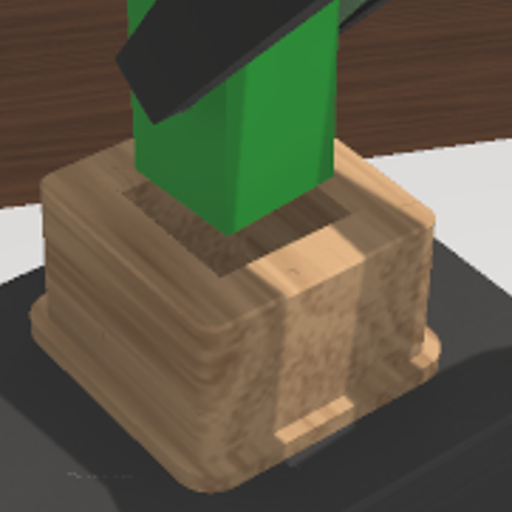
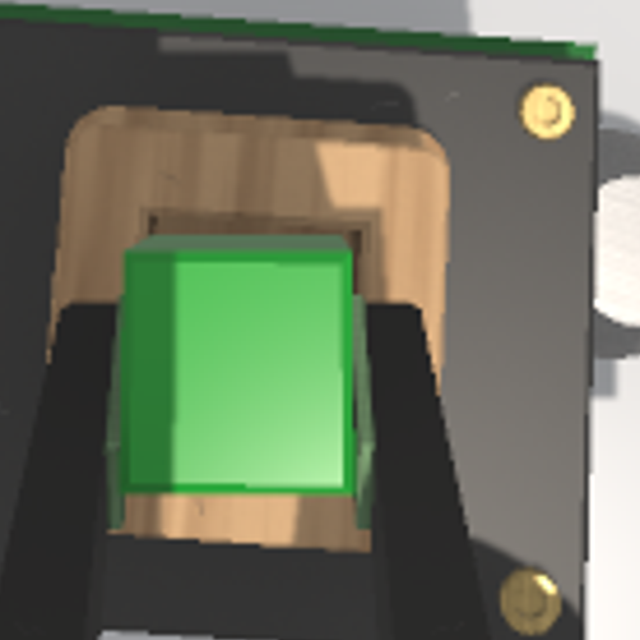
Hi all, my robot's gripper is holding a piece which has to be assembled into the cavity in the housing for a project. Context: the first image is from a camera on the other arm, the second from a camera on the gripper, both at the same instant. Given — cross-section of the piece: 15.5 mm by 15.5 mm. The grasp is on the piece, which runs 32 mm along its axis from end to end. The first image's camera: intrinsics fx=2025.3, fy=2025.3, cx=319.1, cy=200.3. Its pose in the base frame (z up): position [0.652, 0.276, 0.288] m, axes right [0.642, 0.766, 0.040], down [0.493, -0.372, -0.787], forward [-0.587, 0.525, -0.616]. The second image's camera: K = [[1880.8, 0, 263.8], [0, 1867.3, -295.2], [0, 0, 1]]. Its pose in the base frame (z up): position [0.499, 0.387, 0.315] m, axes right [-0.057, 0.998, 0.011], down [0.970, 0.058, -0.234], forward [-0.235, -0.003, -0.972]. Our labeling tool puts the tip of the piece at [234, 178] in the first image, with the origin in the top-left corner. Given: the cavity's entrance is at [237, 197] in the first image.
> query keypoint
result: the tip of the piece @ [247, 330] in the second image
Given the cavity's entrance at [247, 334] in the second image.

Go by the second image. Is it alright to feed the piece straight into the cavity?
No. Turn the piece 4° clockwise, as seen from its tail end. Then push it straight in.
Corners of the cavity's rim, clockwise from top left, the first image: [122, 187], [251, 130], [352, 208], [221, 271]
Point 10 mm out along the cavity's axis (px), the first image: [238, 125]
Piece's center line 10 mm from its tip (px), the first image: [233, 105]
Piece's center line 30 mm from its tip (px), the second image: [237, 369]
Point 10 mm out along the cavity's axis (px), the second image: [247, 346]
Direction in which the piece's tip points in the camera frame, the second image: [0.01, 0.24, 0.97]
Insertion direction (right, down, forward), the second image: [-0.01, 0.23, 0.97]
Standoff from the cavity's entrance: 2.4 mm
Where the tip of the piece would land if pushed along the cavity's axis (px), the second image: [247, 327]
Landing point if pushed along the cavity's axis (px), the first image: [233, 195]

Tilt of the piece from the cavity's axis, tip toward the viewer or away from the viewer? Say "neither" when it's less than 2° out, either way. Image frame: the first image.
neither
